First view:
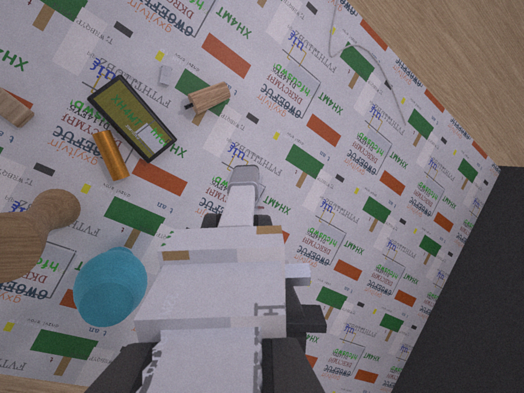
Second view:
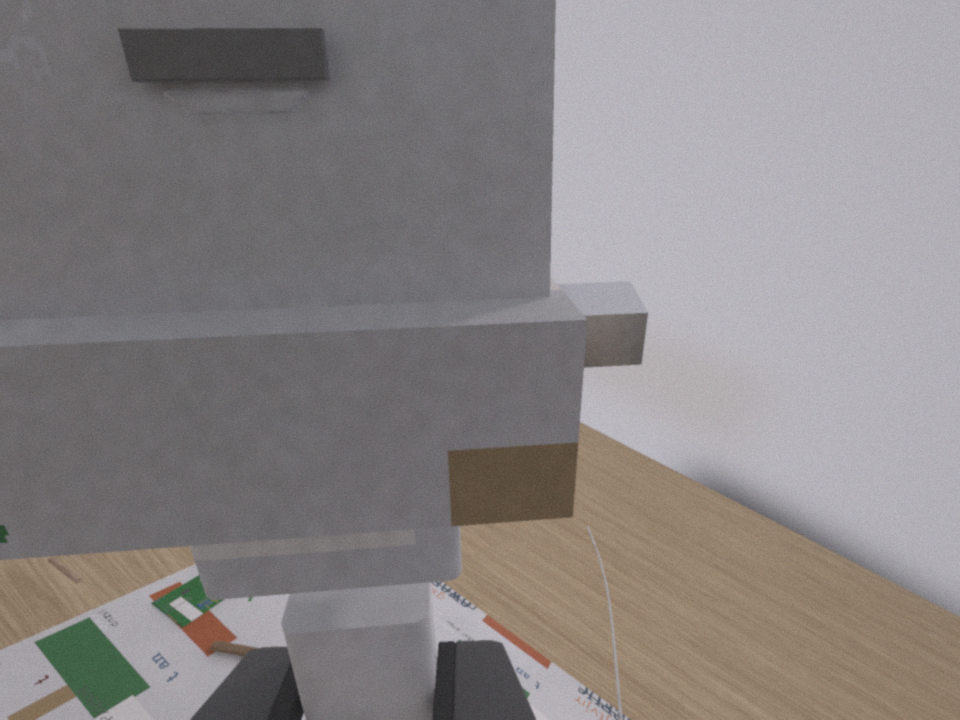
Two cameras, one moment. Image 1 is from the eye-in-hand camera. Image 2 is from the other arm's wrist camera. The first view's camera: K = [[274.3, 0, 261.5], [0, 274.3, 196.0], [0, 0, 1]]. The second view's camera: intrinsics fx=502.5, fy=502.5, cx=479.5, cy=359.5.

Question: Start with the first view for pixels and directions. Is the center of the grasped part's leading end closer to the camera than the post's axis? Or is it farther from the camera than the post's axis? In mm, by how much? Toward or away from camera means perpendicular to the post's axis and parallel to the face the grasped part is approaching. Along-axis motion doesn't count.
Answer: 0.0 mm

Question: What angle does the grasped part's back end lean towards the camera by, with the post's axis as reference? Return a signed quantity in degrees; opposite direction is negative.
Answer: 0

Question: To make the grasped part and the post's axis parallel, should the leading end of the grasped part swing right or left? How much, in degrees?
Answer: 0°

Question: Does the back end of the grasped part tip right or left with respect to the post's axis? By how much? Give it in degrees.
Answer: 0°

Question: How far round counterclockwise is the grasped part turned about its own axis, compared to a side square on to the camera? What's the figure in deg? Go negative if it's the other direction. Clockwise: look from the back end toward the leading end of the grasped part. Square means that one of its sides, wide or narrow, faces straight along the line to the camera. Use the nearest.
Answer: 14

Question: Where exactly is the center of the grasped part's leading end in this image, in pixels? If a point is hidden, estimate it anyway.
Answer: (232, 245)

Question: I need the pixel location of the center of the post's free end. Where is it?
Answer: (234, 235)

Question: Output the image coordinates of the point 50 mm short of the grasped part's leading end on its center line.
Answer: (214, 342)

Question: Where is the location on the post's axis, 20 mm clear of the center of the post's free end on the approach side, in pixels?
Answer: (230, 258)

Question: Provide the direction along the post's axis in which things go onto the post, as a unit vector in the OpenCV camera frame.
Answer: [-0.01, -0.33, 0.94]

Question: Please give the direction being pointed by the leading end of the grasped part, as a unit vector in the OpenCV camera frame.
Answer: [0.00, -0.33, 0.94]

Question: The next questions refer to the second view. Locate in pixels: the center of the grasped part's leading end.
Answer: (348, 525)

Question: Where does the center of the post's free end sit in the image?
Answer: (360, 590)

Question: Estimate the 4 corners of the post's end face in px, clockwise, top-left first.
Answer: (299, 562), (429, 552), (429, 621), (277, 634)

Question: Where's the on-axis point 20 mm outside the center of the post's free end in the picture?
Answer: (337, 446)

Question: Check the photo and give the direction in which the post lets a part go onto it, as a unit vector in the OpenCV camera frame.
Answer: [0.02, 0.91, 0.41]

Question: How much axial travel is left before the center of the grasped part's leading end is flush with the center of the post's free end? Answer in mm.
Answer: 9.7 mm

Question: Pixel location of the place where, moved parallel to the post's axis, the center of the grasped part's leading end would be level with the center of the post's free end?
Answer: (359, 590)

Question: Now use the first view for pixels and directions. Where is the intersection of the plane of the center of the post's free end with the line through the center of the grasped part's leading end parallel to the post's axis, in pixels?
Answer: (234, 235)
